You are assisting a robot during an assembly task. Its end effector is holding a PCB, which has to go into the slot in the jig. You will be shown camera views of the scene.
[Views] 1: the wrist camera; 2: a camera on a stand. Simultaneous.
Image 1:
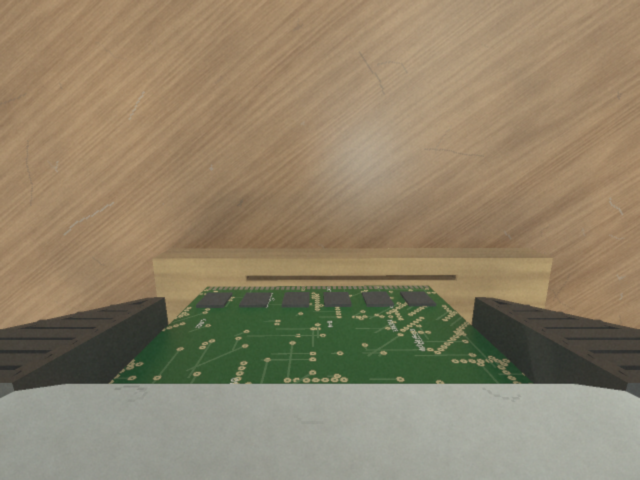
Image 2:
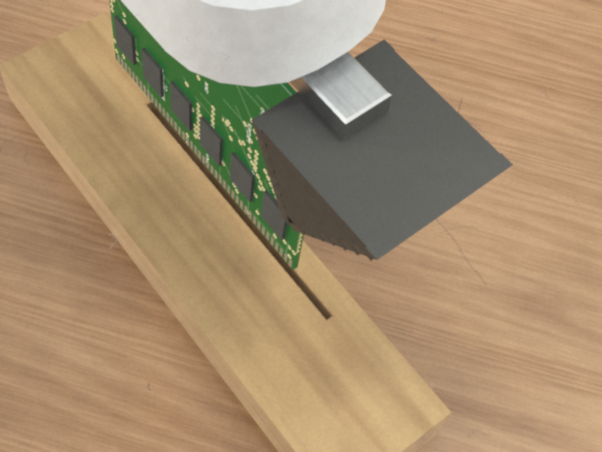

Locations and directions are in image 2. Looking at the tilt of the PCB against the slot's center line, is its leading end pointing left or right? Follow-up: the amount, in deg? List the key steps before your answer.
Leading end at (201, 157)
30 mm back along its center line: (202, 89)
If it were straight, that would be at (197, 91)
The difference has a component of 4.8 px right
At about 3.93 px/mm, that's 4.8 / 3.93 = 1.2 mm
Its tail end leans asin(1.2 / 30) = 2° that way, so its leading end points left
Final answer: left, 2 deg
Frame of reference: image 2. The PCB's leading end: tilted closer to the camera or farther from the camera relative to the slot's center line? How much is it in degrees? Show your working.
Leading end at (201, 157)
30 mm back along its center line: (202, 89)
If it were straight, that would be at (197, 91)
The difference has a component of 1.5 px farther from the camera
At about 3.11 px/mm, that's 1.5 / 3.11 = 0.5 mm
Its tail end leans asin(0.5 / 30) = 1° that way, so its leading end points closer to the camera
Final answer: closer, 1 deg
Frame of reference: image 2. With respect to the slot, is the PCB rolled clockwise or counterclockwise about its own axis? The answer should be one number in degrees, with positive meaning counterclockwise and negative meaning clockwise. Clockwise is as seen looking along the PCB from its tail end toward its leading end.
0
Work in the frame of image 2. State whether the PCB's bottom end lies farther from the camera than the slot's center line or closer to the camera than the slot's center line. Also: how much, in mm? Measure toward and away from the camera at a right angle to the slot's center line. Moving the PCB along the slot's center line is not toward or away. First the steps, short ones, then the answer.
Image 2: leading end at (201, 157), slot at (234, 203)
Image 1: leading end at (318, 287), slot at (351, 278)
Let g be the gap along the axis, d the offset away from image 2's camera, and s the offset to the right in image 2
s ≈ -8.8 mm
In image 2 it looks 13.1 mm out along the axis: 0.52 g + 0.85 d + 0.03 s = 13.1
In image 1 it looks 0.0 mm out along the axis: 0.35 g - 0.72 d - 0.59 s = 0.0
Solving: g = 7.8 mm, d = 11.0 mm
Final answer: farther, 11.0 mm
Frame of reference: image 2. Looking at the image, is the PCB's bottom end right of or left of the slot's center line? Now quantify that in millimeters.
left, 8.8 mm
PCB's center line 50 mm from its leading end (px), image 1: (320, 355)
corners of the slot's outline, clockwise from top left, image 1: (250, 275), (452, 275), (452, 280), (250, 280)
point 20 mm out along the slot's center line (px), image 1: (357, 296)
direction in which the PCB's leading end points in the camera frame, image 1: [-0.02, -0.18, 0.98]
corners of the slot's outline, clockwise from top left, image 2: (149, 107), (154, 104), (329, 310), (322, 314)
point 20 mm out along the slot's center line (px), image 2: (233, 164)
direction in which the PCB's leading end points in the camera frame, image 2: [-0.10, 0.51, 0.85]
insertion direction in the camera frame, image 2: [-0.06, 0.50, 0.87]
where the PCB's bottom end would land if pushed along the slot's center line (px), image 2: (202, 172)
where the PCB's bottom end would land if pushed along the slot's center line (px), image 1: (318, 281)
